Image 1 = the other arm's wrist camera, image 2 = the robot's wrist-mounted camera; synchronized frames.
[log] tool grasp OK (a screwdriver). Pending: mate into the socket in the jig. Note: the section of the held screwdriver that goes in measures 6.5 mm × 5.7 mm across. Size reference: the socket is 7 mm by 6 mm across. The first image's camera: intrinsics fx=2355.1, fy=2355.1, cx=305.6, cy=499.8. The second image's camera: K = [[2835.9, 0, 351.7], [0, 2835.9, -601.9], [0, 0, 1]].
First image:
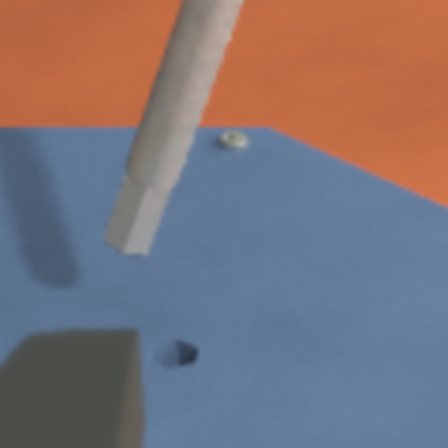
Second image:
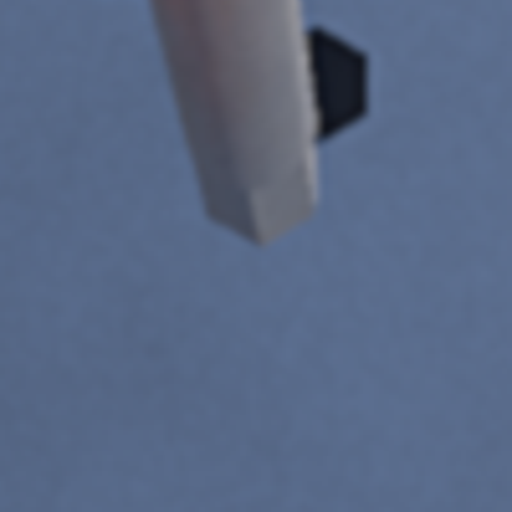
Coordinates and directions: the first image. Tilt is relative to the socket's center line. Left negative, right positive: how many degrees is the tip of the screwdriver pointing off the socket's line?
-19°
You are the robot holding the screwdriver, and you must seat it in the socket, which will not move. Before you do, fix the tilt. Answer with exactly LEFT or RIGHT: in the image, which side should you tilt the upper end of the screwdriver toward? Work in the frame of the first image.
LEFT
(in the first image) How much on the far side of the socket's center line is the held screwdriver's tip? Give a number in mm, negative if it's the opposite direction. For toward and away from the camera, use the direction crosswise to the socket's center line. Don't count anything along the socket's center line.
-1.7
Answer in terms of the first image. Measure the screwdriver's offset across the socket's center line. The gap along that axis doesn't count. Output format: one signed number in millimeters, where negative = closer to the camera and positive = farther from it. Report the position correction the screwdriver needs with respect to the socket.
1.7
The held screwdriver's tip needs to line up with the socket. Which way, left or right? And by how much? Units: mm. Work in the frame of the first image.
Right, 5.3 mm
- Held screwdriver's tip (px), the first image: (126, 243)
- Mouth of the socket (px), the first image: (173, 353)
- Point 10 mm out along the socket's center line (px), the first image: (171, 285)
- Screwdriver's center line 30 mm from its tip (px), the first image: (203, 25)
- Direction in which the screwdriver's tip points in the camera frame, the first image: [-0.34, 0.78, 0.53]
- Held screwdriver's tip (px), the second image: (261, 187)
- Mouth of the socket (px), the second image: (317, 85)
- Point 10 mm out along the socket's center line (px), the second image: (287, 80)
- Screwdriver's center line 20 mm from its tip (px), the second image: (234, 53)
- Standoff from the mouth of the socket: 17.0 mm
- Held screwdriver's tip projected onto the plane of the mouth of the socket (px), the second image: (316, 184)
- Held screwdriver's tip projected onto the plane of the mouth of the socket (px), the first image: (131, 362)
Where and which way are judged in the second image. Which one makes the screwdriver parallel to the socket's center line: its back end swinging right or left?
Left
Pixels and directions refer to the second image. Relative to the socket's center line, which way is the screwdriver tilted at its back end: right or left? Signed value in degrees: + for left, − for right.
-7
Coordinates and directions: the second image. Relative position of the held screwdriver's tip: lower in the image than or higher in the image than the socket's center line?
Lower
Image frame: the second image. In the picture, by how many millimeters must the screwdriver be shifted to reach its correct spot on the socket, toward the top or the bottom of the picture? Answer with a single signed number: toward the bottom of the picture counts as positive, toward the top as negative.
-5.6 mm
